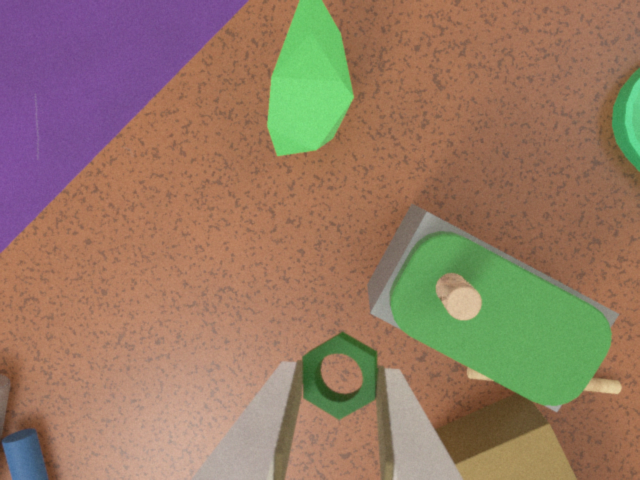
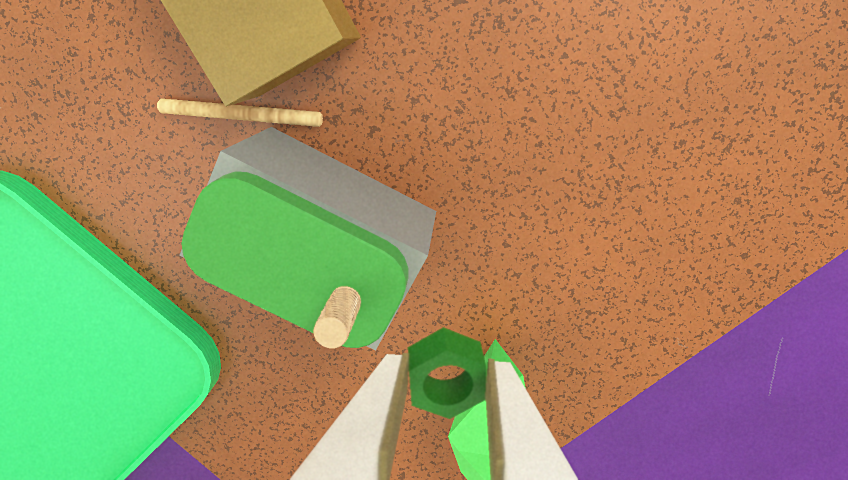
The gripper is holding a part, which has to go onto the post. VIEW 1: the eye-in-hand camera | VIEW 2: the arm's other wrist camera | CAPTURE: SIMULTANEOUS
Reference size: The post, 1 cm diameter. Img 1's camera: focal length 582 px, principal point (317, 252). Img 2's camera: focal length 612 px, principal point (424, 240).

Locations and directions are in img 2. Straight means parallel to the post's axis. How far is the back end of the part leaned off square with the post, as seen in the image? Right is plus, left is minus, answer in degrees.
9°
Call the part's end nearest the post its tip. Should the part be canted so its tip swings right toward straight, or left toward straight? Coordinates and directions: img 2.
Right
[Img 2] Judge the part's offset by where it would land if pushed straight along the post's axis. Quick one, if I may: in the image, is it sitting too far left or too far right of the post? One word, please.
right
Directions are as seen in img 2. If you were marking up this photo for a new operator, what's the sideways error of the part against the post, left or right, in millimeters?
Right, 29.0 mm
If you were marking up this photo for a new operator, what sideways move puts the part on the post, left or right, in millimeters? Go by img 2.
Left, 29.0 mm
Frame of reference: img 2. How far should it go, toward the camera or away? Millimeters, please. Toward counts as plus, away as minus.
-18.4 mm
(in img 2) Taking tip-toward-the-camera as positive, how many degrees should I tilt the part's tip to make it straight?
-6 degrees
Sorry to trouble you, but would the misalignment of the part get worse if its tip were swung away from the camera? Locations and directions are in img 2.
No
